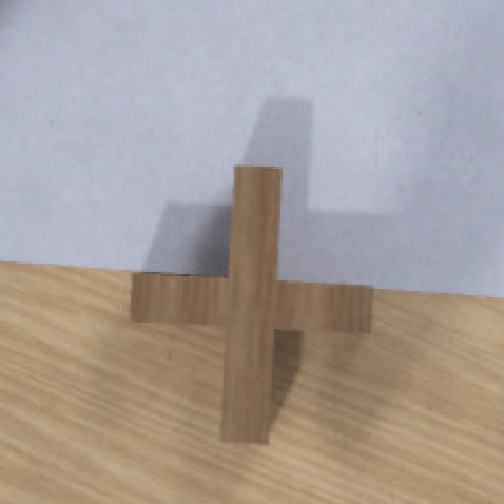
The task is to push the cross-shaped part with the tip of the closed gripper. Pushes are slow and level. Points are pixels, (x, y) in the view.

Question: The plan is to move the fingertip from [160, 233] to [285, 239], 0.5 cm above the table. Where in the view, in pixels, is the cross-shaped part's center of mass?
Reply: [252, 303]

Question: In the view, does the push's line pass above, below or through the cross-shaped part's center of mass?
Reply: Above it

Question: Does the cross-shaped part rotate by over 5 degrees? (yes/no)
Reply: yes
